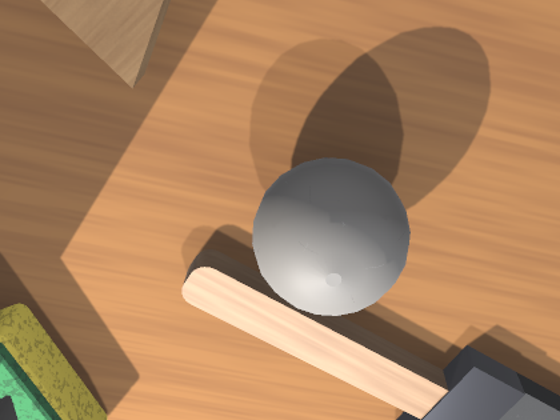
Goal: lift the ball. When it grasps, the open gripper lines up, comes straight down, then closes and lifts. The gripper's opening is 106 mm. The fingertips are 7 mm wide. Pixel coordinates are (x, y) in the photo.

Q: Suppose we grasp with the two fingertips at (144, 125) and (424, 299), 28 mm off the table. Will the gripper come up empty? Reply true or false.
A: false
